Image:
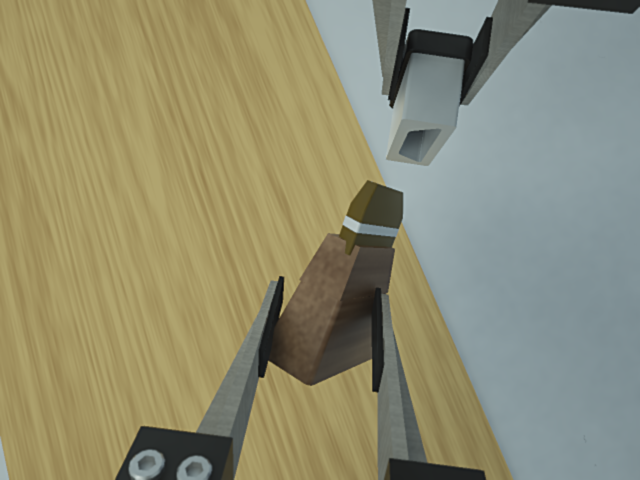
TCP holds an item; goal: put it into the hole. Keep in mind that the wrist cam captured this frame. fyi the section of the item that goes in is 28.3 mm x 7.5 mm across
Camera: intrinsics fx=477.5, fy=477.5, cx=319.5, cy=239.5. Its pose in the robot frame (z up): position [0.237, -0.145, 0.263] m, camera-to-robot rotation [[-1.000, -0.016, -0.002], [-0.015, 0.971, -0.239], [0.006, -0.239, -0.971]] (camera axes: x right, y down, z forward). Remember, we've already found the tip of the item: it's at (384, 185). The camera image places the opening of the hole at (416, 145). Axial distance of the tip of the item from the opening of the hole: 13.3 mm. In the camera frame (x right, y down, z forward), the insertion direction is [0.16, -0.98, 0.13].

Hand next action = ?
Swing the item's tail end 12° to the right and 15° toward the viewer, pivoting on its tip. Twist it 27° clockwise, as seen from its tail end. Shift the item 8 mm to the right and 1 mm away from the viewer. Then push it straight in.
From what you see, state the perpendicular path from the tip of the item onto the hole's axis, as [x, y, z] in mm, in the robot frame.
[-7.5, 1.1, -0.2]
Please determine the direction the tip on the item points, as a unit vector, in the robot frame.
[-0.31, -0.87, 0.37]
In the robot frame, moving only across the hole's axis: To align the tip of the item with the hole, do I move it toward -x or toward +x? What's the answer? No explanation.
-x
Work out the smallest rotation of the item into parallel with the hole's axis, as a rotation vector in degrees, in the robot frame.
[16, -1, 10]
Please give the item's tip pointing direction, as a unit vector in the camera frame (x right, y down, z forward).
[0.33, -0.93, -0.15]
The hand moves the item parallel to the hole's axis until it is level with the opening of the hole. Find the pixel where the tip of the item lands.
(390, 141)
